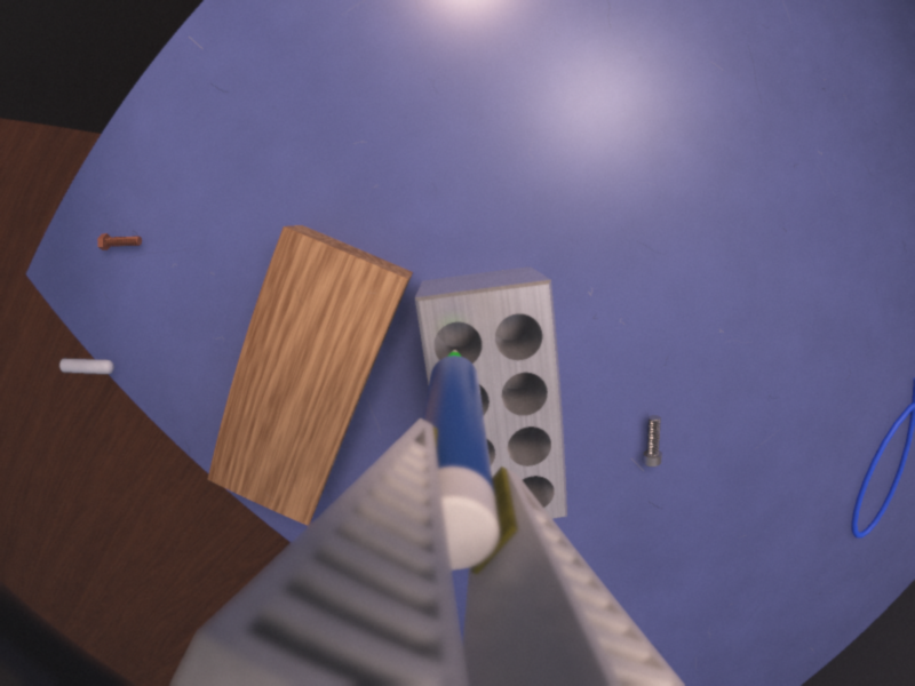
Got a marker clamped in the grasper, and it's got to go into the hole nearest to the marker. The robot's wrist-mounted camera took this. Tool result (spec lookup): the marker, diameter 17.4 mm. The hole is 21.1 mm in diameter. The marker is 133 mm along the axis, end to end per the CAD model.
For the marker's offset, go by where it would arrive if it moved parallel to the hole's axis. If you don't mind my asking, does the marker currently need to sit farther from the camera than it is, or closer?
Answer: closer
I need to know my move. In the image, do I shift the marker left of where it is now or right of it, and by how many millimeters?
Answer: Right of it, 2 mm
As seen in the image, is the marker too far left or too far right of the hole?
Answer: Too far left
